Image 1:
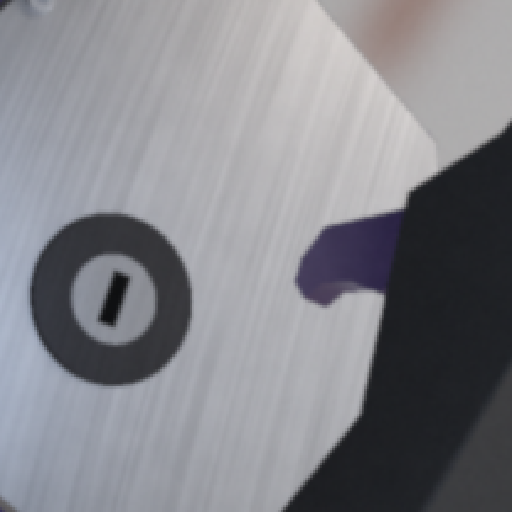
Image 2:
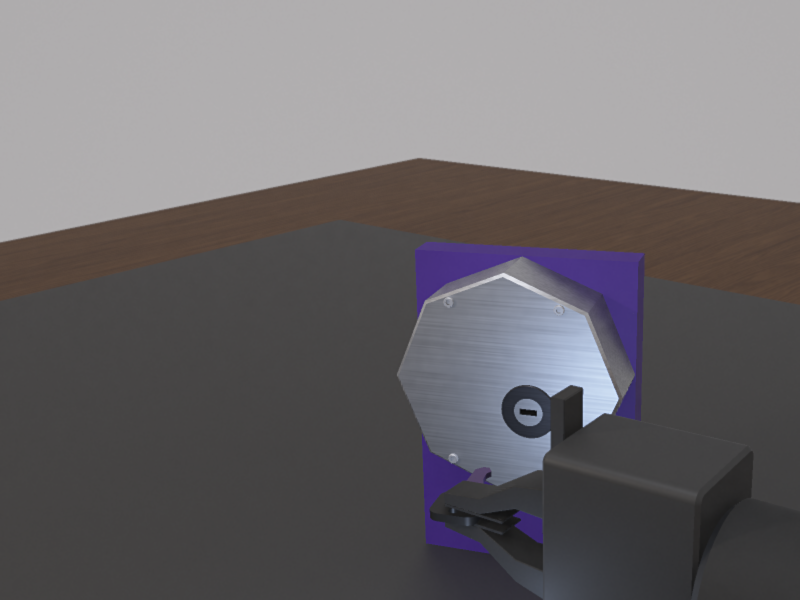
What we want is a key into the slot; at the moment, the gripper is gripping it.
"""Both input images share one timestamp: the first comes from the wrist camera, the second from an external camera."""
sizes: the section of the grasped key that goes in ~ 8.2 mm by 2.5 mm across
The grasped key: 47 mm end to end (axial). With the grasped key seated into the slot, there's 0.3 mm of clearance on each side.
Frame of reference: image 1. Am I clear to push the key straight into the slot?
Yes. It's lined up and straight, so push it straight in.

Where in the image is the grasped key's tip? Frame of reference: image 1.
(308,274)

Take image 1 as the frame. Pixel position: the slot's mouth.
(114,299)

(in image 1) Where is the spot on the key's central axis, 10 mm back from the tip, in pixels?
(363,266)

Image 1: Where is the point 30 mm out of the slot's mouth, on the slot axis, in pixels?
(177,291)

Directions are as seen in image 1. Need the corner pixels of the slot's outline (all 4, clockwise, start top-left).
(114,269), (131,276), (114,328), (97,321)

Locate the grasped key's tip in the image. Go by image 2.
(486,470)

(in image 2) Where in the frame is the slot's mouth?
(528,412)

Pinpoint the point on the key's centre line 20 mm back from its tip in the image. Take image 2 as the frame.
(472,490)

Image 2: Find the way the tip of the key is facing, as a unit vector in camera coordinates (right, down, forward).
[0.38, -0.28, 0.88]

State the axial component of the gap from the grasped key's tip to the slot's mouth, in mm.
67.0

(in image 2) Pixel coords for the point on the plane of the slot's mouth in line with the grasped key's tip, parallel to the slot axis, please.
(528,412)

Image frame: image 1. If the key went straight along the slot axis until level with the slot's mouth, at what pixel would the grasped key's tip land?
(113,299)
